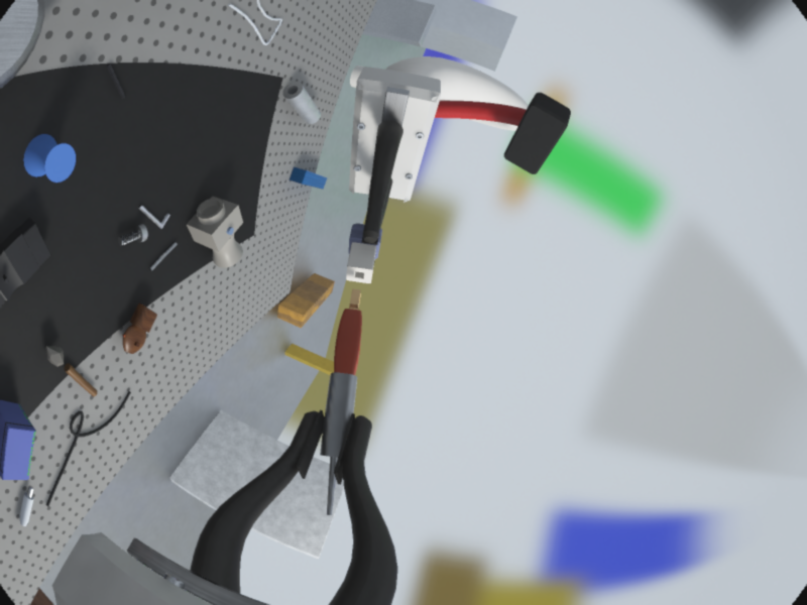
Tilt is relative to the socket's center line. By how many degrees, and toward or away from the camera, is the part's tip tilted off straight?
7 degrees, away from the camera.
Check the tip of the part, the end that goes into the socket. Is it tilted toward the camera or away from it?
Away from it
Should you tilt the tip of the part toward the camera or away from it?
toward
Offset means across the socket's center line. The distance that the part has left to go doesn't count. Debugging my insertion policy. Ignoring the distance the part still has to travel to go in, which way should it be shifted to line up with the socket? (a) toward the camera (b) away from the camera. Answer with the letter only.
a
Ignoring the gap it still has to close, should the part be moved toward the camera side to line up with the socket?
Yes
